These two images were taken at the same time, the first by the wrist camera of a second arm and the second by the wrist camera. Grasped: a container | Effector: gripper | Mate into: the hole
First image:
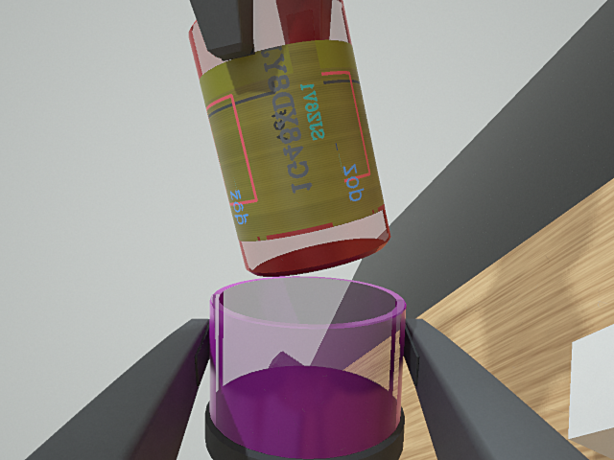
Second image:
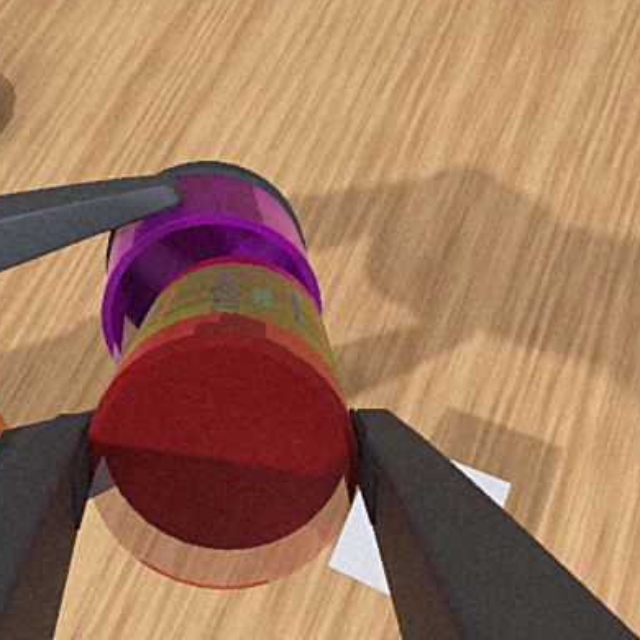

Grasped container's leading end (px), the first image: (318, 255)
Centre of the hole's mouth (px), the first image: (308, 296)
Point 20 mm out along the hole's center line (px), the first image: (309, 238)
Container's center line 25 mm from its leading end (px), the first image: (302, 185)
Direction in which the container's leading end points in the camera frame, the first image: [0.22, 0.97, 0.13]
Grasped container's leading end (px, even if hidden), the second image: (235, 343)
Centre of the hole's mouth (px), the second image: (212, 318)
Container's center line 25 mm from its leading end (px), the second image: (231, 371)
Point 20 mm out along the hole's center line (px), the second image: (215, 351)
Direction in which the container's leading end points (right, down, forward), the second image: [0.06, -0.17, 0.98]
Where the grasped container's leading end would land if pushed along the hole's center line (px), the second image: (231, 321)
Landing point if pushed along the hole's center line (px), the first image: (317, 293)
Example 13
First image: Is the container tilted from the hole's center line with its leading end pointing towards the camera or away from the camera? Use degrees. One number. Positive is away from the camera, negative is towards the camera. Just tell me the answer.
1
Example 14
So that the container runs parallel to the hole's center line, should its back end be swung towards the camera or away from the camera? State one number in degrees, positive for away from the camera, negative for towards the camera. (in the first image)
1
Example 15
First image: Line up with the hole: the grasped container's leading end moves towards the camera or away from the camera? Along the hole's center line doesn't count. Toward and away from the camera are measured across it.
Towards
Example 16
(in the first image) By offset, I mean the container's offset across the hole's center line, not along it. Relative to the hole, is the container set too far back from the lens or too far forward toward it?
Too far back from the lens, 5 mm.
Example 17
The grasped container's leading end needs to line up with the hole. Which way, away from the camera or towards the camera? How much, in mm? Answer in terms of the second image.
2 mm towards
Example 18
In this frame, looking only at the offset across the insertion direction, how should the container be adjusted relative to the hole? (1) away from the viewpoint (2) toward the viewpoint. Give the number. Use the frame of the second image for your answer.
2
